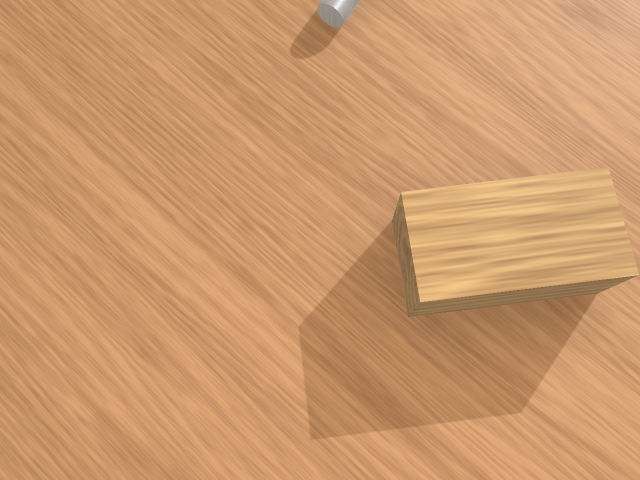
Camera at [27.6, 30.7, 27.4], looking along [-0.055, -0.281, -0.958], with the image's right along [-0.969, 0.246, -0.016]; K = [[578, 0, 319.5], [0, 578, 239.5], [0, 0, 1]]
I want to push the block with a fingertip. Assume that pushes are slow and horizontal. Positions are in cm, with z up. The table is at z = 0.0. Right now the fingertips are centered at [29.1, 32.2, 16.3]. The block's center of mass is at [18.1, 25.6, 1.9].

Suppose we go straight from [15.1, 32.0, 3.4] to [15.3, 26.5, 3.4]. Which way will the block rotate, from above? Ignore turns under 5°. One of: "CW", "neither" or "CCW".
CCW
